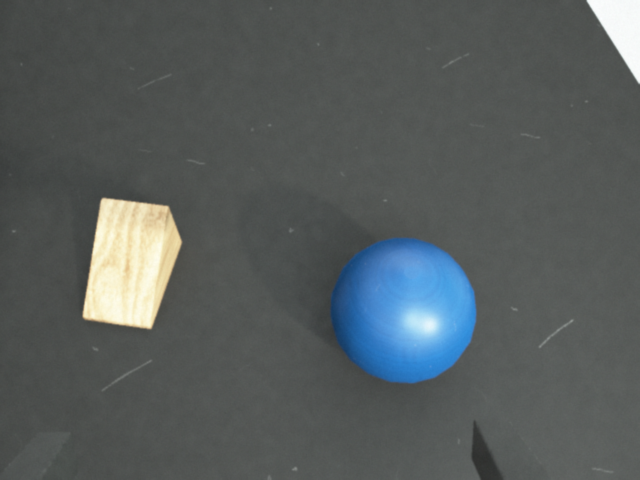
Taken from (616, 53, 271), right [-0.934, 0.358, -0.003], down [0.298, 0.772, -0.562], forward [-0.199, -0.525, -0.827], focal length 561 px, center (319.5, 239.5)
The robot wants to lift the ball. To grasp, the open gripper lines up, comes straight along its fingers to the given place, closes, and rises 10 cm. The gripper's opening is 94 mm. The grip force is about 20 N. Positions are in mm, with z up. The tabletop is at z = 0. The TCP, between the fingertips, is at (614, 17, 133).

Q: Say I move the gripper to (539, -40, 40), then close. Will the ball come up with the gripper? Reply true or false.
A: true

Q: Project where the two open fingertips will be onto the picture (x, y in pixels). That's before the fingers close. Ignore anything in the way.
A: (303, 320) and (510, 315)
